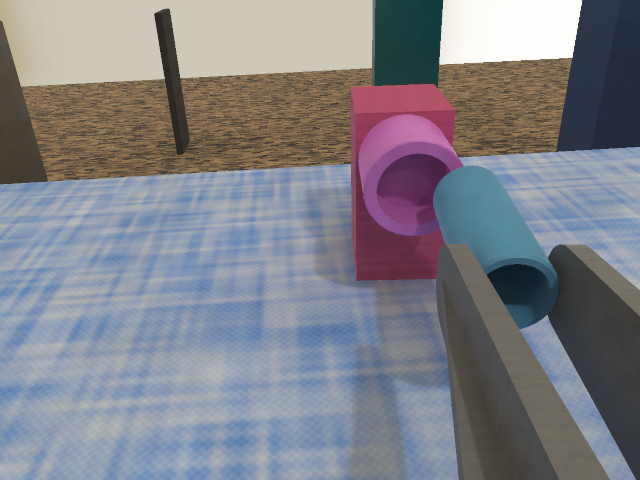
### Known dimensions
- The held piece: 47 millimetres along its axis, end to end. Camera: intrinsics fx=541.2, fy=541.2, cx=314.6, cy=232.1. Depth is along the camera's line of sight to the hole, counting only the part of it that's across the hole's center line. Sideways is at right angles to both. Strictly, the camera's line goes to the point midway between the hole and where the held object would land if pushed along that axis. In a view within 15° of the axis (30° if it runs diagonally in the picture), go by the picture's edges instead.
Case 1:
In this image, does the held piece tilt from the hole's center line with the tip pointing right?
Yes

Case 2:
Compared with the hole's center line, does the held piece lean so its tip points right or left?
Right

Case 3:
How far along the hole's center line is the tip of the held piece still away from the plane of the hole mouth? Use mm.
2.3 mm

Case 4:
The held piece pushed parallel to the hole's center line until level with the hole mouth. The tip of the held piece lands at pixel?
(466, 194)

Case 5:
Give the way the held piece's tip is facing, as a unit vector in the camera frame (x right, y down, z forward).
[0.05, -0.49, 0.87]

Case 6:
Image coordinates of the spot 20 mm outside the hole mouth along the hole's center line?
(427, 221)

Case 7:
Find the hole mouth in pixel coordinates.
(415, 190)

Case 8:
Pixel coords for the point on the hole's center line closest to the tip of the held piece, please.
(416, 193)

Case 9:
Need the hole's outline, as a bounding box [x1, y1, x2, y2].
[377, 153, 454, 225]

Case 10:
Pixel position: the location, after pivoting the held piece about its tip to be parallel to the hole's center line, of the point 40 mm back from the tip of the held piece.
(511, 273)

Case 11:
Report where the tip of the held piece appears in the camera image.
(468, 198)

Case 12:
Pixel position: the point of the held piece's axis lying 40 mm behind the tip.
(503, 277)

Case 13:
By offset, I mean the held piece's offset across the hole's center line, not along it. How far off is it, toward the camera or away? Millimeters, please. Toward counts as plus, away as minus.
-8.0 mm

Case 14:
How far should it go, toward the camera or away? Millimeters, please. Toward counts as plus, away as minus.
+8.0 mm

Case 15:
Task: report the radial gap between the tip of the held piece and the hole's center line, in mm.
14.5 mm
